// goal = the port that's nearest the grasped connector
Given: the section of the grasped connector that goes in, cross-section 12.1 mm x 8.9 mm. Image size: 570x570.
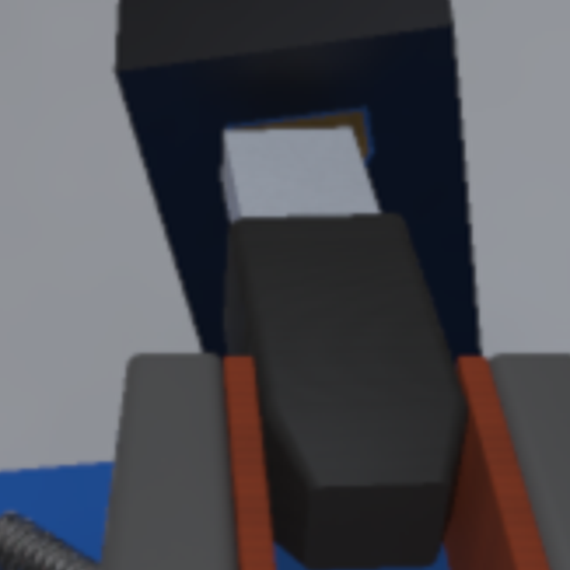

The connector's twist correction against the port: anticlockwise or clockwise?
The twist correction is anticlockwise.
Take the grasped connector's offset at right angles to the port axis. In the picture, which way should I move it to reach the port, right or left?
right
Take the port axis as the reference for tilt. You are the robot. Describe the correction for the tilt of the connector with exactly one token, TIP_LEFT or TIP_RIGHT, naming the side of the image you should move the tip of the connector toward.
TIP_RIGHT
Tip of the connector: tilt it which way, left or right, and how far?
6.4° to the right
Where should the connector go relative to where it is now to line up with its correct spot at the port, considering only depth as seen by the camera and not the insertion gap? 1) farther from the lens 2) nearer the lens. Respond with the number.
1
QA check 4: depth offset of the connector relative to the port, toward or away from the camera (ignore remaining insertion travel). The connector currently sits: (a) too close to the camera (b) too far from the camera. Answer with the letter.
a
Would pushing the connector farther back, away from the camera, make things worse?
No
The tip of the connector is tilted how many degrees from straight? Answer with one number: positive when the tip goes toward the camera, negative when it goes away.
-14.0°
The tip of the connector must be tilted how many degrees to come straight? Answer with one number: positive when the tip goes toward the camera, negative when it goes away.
+14.0°
